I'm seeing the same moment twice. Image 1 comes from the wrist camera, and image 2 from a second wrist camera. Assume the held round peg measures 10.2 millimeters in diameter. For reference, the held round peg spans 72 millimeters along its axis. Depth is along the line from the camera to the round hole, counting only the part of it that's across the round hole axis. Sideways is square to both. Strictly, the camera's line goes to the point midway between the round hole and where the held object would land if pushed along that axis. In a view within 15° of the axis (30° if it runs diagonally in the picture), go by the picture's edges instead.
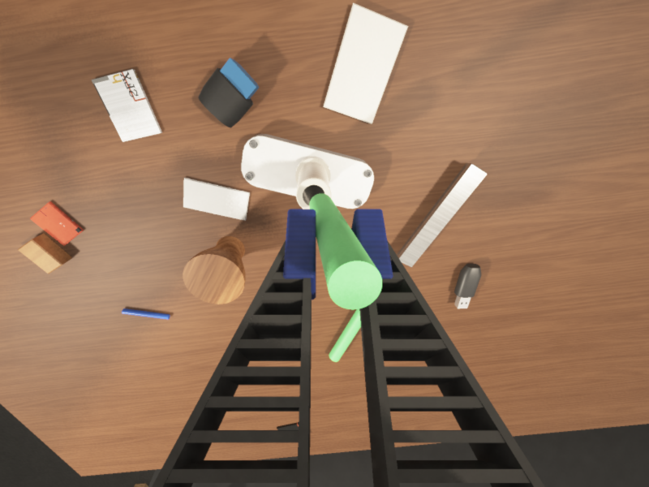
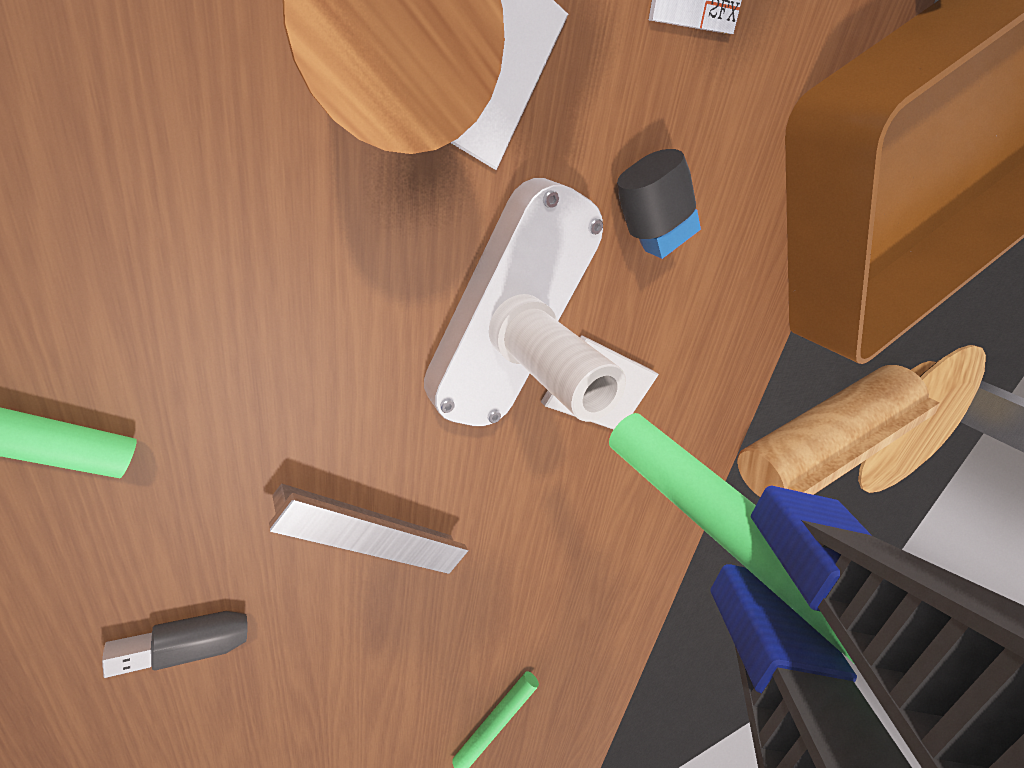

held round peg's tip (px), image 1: (321, 205)
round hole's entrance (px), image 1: (313, 196)
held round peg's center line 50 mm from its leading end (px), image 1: (338, 246)
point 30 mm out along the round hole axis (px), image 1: (314, 221)
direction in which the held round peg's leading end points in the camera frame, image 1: [-0.07, -0.36, 0.93]
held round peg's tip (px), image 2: (625, 431)
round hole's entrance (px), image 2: (600, 394)
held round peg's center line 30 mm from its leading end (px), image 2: (733, 521)
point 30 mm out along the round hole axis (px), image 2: (686, 467)
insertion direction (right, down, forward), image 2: [-0.46, -0.48, 0.74]
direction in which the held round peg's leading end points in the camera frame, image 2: [-0.56, -0.52, 0.65]
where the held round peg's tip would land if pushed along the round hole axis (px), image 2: (595, 404)
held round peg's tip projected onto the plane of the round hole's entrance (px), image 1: (320, 196)

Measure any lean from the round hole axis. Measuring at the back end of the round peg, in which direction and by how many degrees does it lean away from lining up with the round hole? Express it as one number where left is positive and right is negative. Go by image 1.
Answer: -4°

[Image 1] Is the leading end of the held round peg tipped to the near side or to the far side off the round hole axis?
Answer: far side

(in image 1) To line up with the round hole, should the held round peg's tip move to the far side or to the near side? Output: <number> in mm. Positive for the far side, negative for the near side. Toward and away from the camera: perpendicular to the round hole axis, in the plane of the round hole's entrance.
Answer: -0.6
